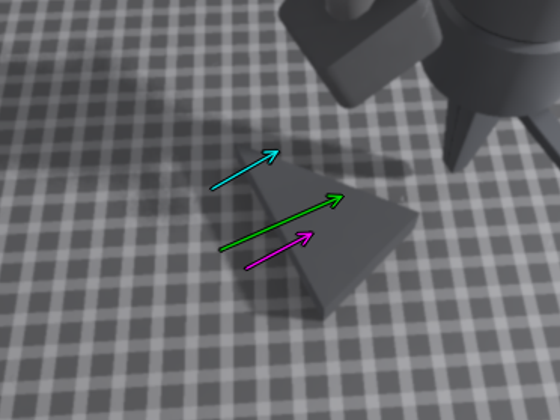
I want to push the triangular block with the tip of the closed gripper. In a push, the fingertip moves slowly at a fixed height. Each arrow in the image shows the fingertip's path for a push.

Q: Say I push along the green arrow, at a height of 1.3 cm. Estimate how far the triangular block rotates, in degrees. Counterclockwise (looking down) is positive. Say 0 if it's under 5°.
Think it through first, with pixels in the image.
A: The push goes from (220, 250) to (341, 196).
In the image, it goes mostly right.
The center of mass is at (324, 225).
The push's line passes above the center of mass.
Pushing right, above the center of mass, turns it clockwise.
Answer: -26
